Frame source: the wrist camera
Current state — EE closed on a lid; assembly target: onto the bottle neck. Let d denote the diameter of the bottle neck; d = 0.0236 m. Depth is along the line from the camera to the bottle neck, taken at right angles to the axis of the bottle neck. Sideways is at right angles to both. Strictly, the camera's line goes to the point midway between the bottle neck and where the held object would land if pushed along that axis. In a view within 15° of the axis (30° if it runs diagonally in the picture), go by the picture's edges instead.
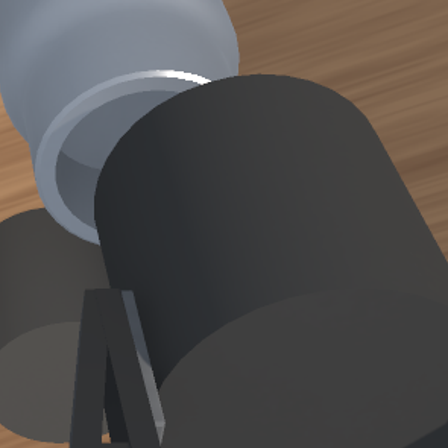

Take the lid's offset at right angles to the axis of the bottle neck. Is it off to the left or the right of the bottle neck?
right

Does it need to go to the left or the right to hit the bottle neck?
left

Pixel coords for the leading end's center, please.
(236, 193)

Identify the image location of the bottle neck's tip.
(146, 166)

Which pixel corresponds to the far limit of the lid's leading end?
(268, 292)

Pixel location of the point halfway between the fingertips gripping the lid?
(293, 308)

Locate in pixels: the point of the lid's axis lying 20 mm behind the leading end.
(288, 330)

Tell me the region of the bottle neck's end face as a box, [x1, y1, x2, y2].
[40, 77, 254, 248]

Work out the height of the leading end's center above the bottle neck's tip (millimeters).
7.4 mm

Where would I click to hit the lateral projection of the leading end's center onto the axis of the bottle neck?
(159, 209)

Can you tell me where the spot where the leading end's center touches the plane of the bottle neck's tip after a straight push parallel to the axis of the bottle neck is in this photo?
(220, 150)

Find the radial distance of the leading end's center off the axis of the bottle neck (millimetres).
7.8 mm
